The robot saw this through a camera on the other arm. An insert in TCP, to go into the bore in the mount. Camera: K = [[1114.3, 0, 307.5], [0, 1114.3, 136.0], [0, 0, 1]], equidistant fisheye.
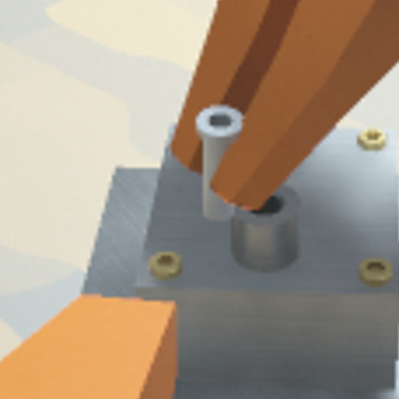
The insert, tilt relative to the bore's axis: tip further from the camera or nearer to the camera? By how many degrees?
4° further
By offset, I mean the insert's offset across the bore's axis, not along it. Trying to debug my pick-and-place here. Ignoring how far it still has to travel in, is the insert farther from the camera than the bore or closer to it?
Closer
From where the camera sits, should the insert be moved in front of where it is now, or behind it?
behind
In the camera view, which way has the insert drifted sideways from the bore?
To the left
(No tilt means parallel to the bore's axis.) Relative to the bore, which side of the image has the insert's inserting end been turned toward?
Left
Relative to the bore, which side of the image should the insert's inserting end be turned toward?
Right
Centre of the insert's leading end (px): (218, 209)
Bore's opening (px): (265, 202)
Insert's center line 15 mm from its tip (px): (219, 150)
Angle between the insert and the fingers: 40°
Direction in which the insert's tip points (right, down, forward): [-0.07, 0.77, 0.64]
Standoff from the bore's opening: 1.3 mm
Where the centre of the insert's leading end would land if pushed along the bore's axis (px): (218, 215)
